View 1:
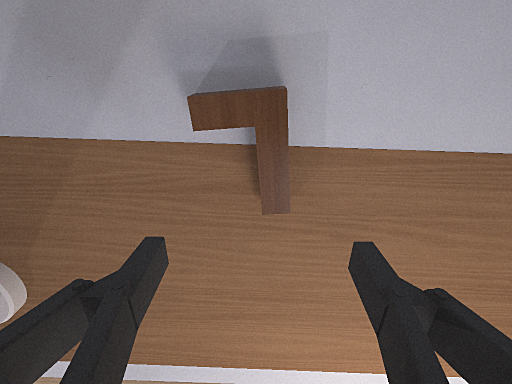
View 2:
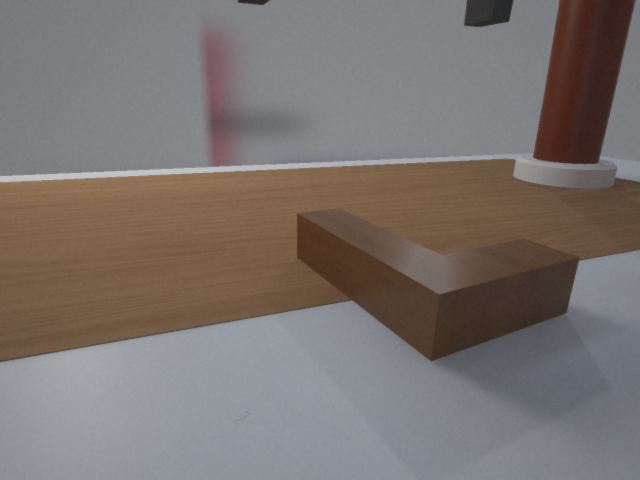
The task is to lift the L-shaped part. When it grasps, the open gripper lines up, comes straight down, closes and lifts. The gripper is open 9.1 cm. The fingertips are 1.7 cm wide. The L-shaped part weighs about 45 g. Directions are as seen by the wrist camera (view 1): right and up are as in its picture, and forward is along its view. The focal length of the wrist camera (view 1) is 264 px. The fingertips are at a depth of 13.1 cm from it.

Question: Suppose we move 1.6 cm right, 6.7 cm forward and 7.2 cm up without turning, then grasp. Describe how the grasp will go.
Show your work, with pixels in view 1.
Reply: Open fingertips: [217, 135] and [339, 137]
Their height above the table: 1.5 cm
Way in: a finger hits the L-shaped part at [215, 126].
Answer: A finger hits the L-shaped part on the way in.

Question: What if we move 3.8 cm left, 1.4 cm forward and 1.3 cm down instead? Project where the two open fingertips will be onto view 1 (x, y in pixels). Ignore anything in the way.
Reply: [105, 269] and [270, 273]

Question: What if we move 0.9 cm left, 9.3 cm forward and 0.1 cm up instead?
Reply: [193, 225] and [300, 228]

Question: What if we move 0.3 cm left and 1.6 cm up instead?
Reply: [161, 219] and [345, 223]
